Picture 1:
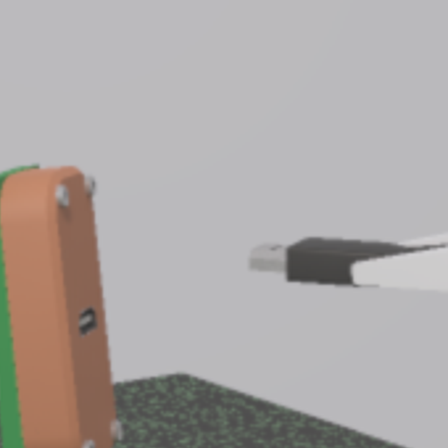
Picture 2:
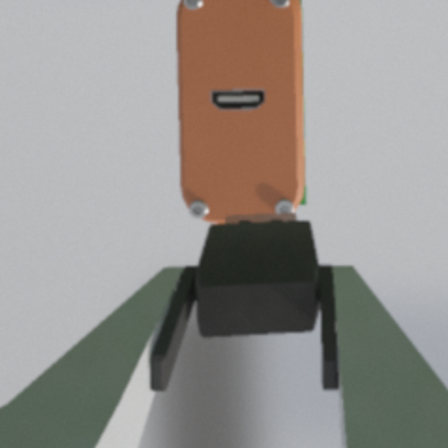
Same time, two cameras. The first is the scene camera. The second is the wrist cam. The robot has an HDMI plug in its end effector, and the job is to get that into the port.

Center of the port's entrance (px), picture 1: (87, 320)
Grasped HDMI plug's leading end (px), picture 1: (257, 255)
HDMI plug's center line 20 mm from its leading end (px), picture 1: (344, 262)
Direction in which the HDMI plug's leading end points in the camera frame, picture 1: [-0.94, -0.02, 0.34]
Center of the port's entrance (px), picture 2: (237, 99)
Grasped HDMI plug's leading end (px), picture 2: (261, 225)
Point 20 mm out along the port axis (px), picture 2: (227, 123)
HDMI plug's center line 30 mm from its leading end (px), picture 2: (257, 298)
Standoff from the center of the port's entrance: 43.8 mm
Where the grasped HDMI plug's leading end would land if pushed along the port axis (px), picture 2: (275, 145)
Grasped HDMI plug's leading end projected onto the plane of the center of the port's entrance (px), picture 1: (69, 270)
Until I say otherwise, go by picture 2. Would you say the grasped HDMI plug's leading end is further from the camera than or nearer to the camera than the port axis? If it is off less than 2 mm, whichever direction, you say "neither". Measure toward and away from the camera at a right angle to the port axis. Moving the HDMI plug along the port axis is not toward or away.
Further
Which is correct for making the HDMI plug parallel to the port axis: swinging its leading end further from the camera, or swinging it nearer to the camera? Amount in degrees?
Nearer, 9°
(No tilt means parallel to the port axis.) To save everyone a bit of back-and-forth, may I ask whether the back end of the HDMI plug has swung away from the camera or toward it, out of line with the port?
Toward
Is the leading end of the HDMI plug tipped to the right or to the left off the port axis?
Left
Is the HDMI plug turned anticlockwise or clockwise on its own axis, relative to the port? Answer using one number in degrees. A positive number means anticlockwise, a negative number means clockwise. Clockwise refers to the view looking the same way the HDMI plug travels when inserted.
0
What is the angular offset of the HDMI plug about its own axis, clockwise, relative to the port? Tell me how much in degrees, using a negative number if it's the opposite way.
0
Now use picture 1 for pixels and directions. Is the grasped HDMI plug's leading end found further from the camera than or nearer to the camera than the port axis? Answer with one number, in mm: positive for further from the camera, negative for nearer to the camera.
-11.6
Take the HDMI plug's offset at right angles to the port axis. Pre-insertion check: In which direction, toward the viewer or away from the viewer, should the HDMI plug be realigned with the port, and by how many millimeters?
Away from the viewer, 11.6 mm
